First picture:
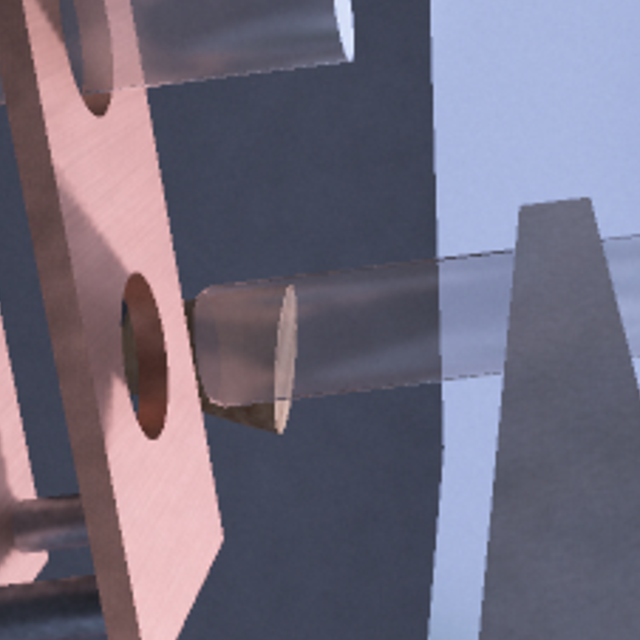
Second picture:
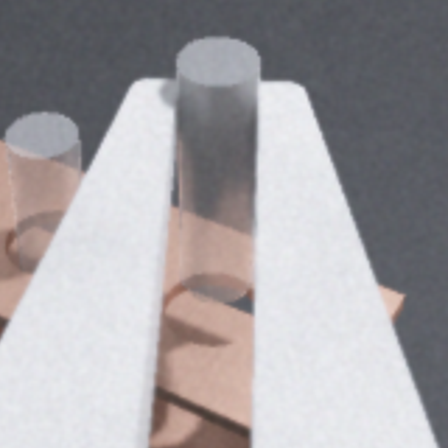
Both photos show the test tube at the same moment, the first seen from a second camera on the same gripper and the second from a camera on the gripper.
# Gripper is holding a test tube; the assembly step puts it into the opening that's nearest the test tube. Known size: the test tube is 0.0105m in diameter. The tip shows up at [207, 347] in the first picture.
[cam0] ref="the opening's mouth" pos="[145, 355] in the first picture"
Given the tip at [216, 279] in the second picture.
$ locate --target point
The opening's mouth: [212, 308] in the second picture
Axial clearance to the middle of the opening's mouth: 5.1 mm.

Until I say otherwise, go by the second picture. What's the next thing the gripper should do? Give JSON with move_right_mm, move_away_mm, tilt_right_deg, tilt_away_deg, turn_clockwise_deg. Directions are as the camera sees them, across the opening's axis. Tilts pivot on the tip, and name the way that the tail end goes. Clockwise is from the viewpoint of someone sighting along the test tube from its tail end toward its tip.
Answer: {"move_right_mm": -0.6, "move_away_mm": -0.8, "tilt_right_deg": 0, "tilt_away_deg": 0, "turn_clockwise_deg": 0}
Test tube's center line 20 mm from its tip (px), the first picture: [439, 319]
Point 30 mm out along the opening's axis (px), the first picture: [495, 314]
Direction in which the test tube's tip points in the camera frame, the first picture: [-0.99, 0.12, 0.04]
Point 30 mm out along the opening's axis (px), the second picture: [213, 148]
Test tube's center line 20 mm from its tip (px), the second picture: [217, 172]
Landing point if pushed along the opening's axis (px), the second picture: [216, 304]
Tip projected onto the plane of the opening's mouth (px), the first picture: [148, 354]
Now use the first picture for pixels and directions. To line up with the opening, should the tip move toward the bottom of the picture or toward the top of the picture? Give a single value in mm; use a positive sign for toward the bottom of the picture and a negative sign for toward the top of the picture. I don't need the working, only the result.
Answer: 0.1
